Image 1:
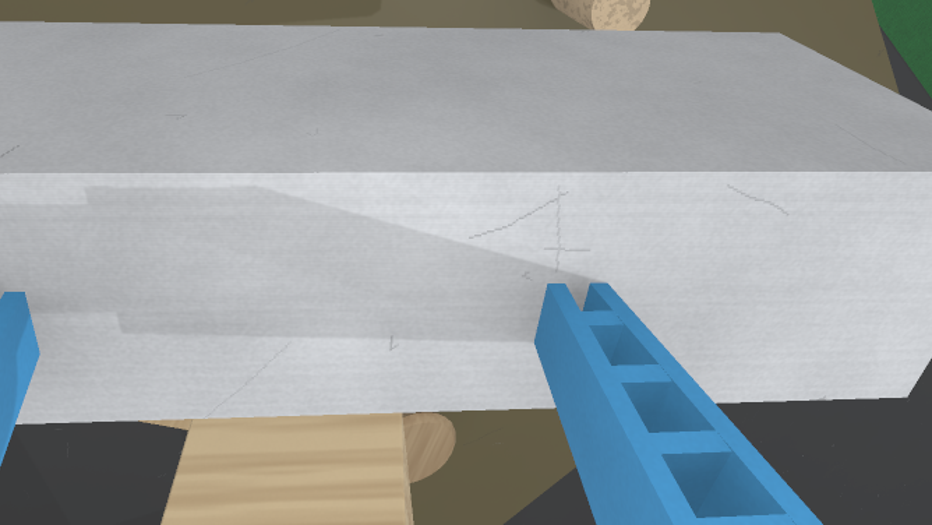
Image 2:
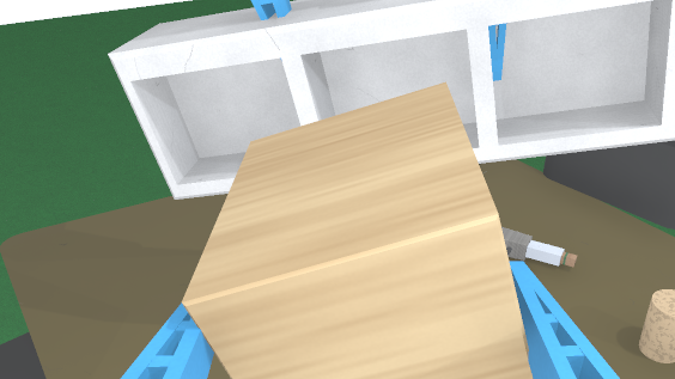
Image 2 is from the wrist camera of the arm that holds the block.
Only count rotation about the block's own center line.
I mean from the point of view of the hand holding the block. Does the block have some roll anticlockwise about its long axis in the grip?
yes
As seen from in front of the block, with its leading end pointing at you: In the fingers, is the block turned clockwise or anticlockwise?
clockwise
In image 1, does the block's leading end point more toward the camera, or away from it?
toward
